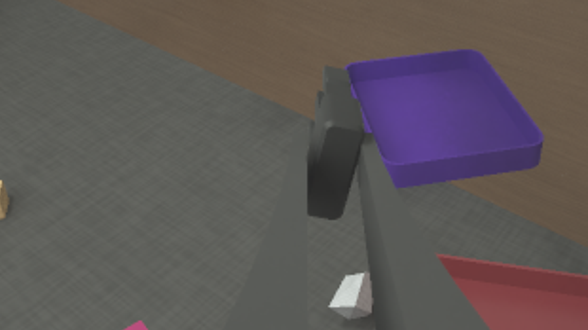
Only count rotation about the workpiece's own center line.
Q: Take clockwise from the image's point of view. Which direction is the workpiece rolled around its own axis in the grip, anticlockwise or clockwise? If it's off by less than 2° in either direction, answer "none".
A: Clockwise
